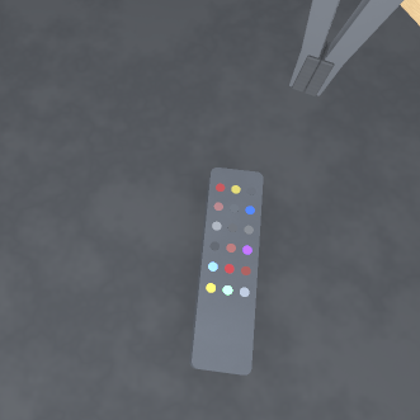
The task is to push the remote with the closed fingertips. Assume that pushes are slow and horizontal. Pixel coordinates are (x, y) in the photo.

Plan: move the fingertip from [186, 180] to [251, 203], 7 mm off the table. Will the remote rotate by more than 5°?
Yes.
